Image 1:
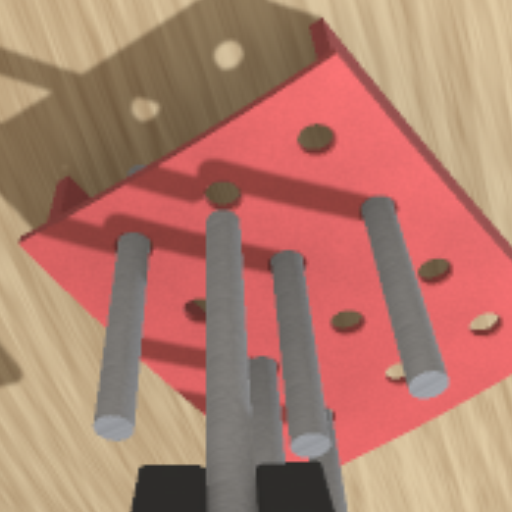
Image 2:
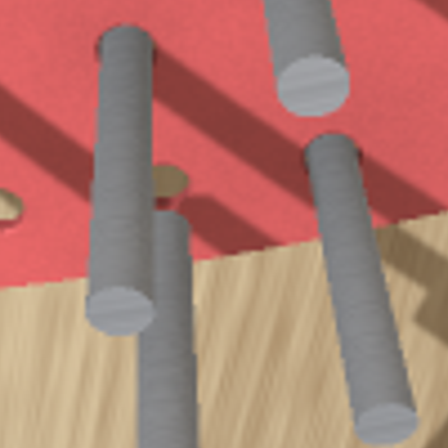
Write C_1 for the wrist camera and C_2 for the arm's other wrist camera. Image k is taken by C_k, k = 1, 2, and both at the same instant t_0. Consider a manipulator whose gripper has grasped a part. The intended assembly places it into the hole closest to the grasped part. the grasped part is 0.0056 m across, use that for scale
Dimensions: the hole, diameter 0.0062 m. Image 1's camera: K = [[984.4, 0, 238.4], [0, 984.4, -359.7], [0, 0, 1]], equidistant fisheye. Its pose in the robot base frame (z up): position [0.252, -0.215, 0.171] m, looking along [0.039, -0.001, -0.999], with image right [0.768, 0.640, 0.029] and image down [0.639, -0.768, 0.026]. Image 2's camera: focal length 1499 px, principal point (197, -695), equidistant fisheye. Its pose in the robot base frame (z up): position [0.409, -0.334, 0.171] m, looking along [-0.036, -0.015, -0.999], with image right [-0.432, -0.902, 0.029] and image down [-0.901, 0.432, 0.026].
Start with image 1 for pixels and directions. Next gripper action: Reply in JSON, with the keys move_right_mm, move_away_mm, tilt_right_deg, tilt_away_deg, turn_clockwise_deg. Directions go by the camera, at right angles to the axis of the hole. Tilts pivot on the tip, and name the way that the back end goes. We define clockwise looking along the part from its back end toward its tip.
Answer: {"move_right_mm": 0.1, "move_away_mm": 0.1, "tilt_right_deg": 0, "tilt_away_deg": 0, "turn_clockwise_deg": 0}
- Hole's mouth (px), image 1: (222, 197)
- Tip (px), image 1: (222, 223)
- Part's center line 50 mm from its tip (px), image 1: (229, 441)
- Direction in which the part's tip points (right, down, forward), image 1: [-0.03, -0.03, 1.00]
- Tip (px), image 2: (164, 229)
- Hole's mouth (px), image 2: (163, 188)
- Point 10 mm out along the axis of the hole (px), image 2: (164, 238)
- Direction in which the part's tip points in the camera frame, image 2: [-0.03, -0.03, 1.00]
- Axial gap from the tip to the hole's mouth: 8.1 mm
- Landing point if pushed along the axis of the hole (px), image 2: (163, 188)
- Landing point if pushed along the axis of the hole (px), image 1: (222, 196)
